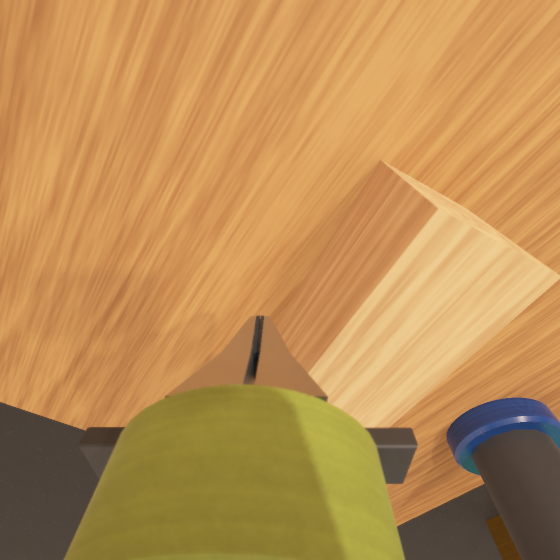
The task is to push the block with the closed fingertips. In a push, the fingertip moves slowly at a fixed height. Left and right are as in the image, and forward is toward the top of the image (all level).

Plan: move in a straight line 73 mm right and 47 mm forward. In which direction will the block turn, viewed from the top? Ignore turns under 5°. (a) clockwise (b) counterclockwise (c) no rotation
a
